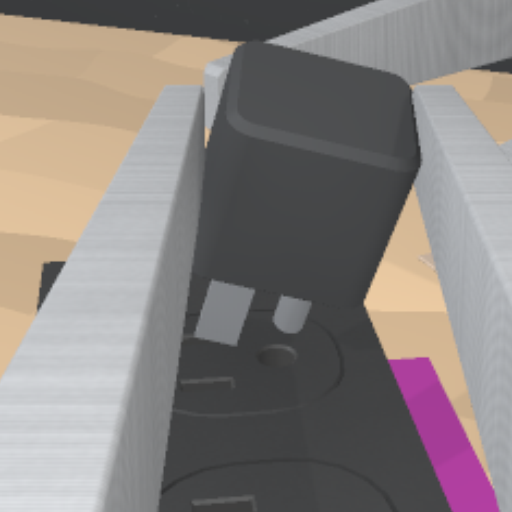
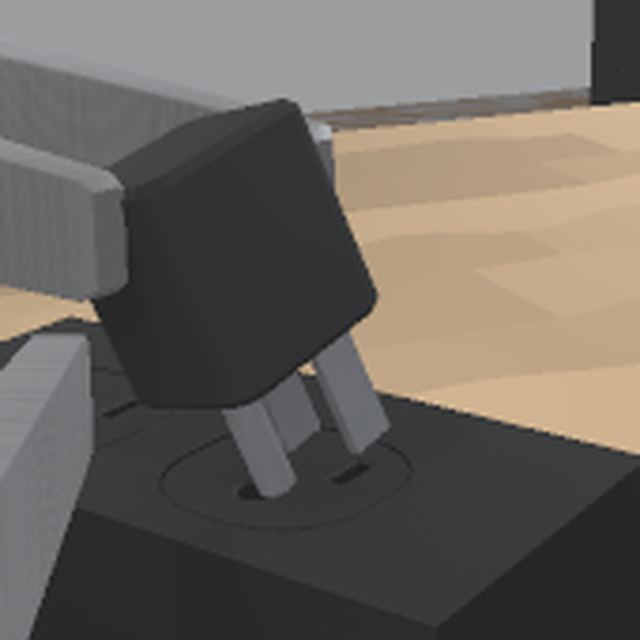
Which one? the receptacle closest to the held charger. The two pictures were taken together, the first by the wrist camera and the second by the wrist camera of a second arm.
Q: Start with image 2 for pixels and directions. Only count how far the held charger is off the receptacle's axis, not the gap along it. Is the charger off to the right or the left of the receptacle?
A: It's off to the right.

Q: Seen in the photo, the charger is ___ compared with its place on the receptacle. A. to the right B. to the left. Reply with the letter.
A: A

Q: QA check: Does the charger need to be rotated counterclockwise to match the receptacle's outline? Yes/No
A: Yes

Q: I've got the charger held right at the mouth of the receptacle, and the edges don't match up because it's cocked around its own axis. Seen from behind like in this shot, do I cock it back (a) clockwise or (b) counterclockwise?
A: b

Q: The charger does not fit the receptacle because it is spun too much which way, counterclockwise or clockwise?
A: clockwise

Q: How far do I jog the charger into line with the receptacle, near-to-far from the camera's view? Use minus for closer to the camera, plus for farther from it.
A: +5.5 mm

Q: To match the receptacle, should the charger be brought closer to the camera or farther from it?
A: Farther

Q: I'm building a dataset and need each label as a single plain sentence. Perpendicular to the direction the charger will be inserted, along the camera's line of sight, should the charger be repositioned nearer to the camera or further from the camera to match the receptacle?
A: It should be repositioned further from the camera.

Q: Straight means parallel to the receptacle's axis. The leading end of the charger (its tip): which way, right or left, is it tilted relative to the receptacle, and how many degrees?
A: Right, 22°
